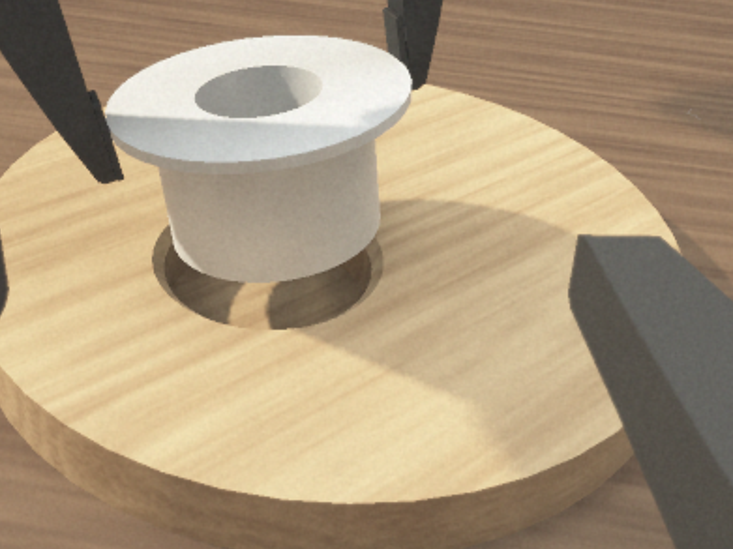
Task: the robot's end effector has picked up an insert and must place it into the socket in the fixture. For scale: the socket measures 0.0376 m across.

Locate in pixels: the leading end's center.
[276, 223]
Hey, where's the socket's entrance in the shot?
[269, 254]
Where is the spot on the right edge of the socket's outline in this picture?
[372, 257]
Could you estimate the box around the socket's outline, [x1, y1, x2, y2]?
[164, 198, 372, 321]
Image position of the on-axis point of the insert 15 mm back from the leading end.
[266, 148]
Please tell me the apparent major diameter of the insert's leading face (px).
208
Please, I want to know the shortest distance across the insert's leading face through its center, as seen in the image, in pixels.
106
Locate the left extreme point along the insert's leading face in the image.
[173, 232]
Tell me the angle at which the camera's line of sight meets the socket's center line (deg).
54
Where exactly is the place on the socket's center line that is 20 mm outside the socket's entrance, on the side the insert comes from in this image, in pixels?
[271, 158]
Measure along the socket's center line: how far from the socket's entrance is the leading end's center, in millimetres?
5 mm
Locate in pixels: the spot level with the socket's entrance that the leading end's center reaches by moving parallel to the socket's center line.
[275, 246]
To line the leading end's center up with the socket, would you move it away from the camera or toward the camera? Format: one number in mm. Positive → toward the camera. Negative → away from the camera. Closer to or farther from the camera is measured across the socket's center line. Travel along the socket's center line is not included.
3
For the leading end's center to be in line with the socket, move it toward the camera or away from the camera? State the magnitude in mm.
3 mm toward
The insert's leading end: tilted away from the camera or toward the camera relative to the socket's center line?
Toward
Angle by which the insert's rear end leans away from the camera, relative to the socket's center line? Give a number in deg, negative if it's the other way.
3
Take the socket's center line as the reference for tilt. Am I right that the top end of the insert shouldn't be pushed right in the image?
No
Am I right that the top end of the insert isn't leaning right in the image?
Yes
